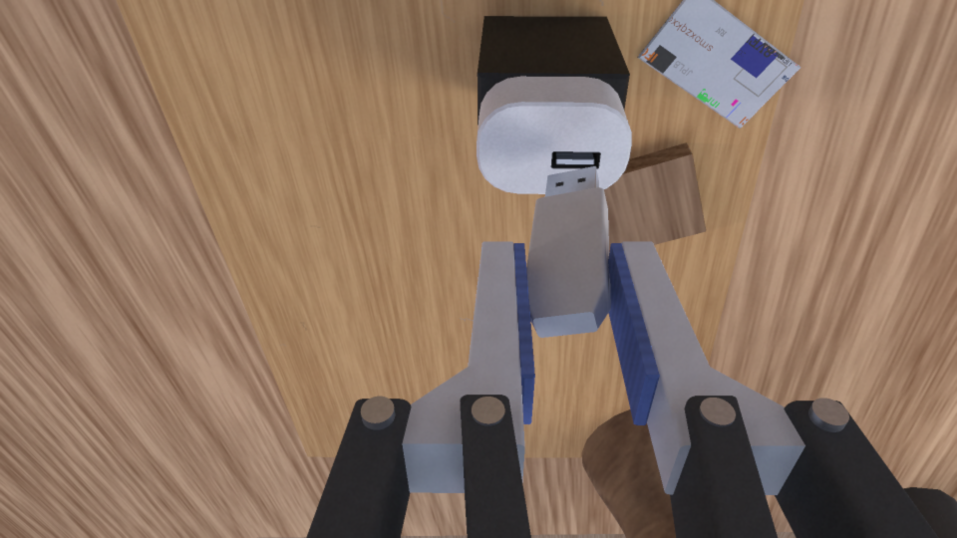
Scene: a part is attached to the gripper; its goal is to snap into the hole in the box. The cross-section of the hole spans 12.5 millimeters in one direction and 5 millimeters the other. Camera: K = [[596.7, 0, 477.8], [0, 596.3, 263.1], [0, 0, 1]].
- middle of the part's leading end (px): [573, 178]
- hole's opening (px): [575, 160]
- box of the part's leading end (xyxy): [547, 165, 599, 190]
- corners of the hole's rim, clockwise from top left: [552, 151], [601, 152], [598, 169], [550, 168]
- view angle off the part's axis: 30°
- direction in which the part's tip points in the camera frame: [0.15, -0.62, 0.77]
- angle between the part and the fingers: 8°
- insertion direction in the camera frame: [0.04, -0.63, 0.78]
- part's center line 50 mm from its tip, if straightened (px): [595, 320]
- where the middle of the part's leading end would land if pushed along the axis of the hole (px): [570, 158]
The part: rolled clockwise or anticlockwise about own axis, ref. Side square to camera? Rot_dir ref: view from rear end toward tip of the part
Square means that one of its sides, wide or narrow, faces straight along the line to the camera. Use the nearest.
anticlockwise
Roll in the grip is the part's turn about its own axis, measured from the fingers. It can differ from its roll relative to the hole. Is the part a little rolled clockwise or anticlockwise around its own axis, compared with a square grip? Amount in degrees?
anticlockwise, 17°
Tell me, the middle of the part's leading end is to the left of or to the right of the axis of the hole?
left
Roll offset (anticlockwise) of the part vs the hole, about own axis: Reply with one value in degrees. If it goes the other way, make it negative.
17
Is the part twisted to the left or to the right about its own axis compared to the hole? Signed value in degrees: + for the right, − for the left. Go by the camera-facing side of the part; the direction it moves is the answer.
-17
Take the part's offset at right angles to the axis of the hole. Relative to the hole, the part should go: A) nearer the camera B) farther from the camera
B
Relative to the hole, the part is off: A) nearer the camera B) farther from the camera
A
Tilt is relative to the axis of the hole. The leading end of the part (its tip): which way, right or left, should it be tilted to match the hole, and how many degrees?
Left, 6°
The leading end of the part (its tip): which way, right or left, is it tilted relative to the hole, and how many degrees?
Right, 6°
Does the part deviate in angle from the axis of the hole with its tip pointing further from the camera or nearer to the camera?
further
